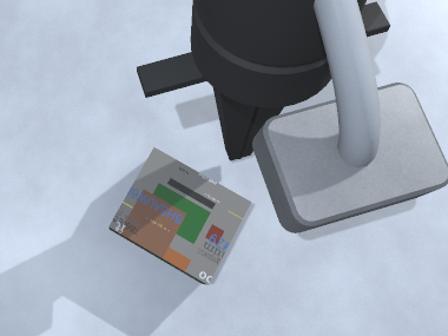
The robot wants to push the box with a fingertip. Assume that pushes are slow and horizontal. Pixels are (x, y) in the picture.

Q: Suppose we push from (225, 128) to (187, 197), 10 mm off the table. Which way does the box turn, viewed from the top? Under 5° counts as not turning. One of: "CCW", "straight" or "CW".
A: straight
